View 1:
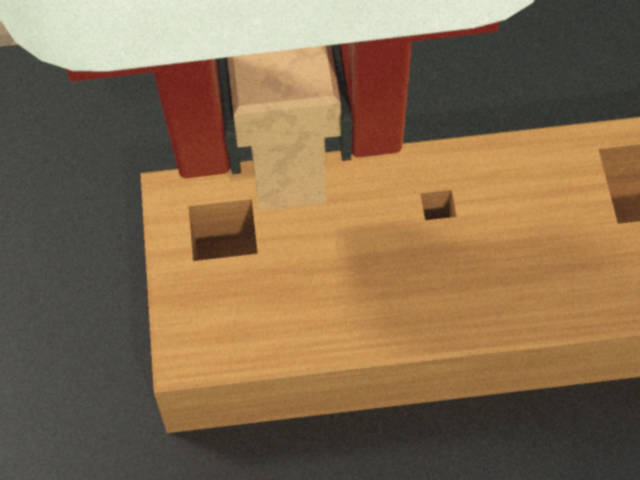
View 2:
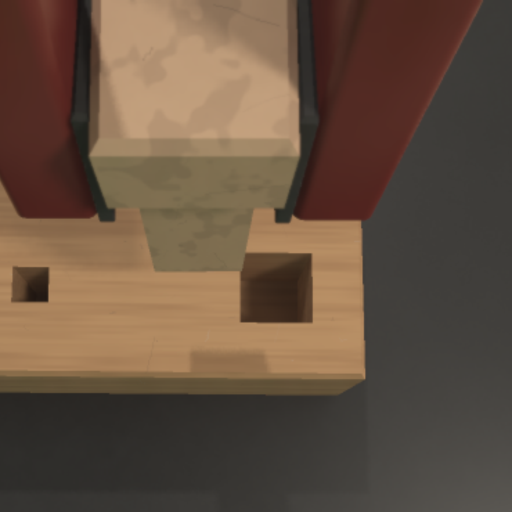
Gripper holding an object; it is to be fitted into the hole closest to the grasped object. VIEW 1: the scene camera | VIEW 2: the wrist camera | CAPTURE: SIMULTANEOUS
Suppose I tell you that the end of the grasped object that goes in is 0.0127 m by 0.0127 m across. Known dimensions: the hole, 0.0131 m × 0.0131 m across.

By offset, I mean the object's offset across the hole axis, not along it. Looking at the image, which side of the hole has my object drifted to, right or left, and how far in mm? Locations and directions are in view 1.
Right, 14.1 mm

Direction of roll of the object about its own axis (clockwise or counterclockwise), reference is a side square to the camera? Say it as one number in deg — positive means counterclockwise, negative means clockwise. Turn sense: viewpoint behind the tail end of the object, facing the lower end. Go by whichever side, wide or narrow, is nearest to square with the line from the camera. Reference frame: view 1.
3.3

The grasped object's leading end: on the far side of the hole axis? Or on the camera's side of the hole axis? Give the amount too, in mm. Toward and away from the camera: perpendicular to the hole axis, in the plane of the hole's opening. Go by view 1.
2.3 mm to the camera's side
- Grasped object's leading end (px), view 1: [288, 179]
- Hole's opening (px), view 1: [222, 229]
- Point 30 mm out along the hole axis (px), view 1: [208, 146]
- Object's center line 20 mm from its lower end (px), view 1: [284, 117]
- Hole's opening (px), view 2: [276, 287]
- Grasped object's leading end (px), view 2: [198, 229]
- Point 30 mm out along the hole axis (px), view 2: [309, 209]
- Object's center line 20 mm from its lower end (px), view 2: [196, 153]
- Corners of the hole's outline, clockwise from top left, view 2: [240, 252], [312, 253], [313, 323], [240, 322]
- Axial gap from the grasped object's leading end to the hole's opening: 19.1 mm
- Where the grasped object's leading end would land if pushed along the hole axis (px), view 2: [197, 275]
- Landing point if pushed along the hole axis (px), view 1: [293, 230]

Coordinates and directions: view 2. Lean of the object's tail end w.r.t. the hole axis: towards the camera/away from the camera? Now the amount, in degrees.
0.7° towards

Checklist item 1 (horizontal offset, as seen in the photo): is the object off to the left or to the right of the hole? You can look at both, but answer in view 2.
Left

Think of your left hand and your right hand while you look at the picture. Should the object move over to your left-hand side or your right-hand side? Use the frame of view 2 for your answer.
It should move over to the right-hand side.
